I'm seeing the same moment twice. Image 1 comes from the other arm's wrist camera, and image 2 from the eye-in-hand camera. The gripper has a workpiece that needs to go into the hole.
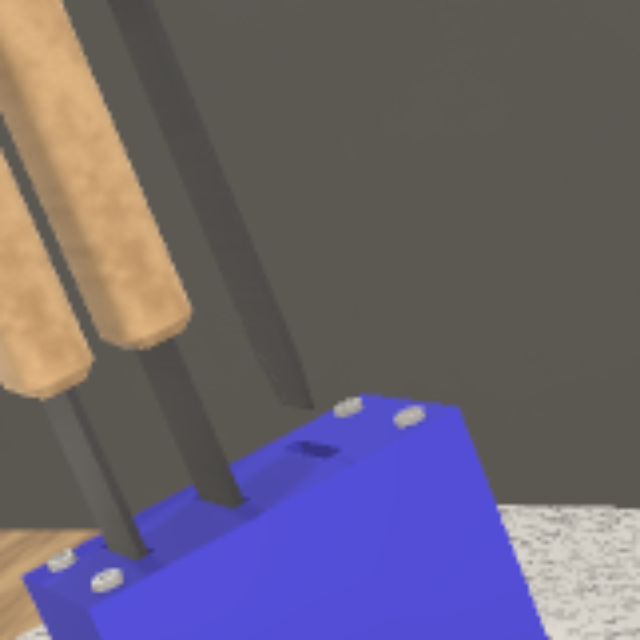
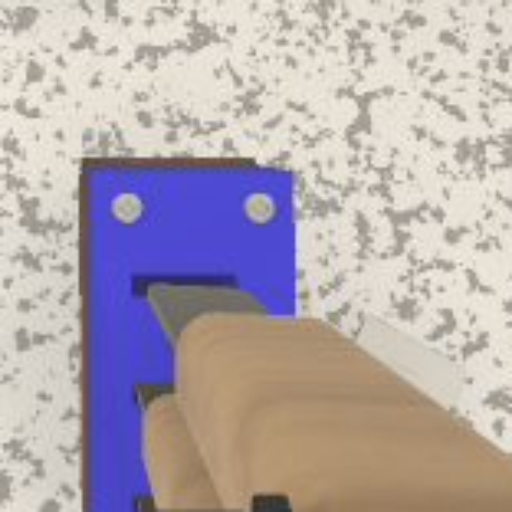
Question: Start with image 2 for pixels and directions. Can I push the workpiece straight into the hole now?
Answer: No. Roll the workpiece 3° counterclockwise, as seen from its rear end. Then slide it straight in.
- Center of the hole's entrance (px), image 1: x=311, y=449
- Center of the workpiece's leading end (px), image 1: x=297, y=406
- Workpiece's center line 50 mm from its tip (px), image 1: x=169, y=97
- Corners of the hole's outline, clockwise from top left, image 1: x=280, y=449, x=298, y=440, x=344, y=449, x=325, y=458
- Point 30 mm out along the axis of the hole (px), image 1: x=237, y=270
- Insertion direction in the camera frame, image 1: [0.37, 0.88, 0.28]
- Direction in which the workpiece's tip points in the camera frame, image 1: [0.37, 0.88, 0.28]
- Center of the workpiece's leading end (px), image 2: x=191, y=288
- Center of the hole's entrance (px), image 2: x=184, y=285
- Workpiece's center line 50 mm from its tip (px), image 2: x=235, y=341
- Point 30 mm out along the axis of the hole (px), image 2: x=205, y=312
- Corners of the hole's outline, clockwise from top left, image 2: x=131, y=274, x=237, y=274, x=237, y=296, x=132, y=296
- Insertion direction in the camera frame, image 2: [0.00, 0.08, 1.00]
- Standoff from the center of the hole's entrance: 7 mm
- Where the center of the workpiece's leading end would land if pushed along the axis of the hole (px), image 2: x=187, y=282
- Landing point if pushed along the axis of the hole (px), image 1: x=315, y=448

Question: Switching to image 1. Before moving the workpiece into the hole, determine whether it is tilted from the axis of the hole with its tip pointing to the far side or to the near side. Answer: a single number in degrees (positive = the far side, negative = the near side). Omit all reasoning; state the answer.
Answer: 0

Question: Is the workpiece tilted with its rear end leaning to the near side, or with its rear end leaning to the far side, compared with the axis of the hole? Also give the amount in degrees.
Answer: 0°
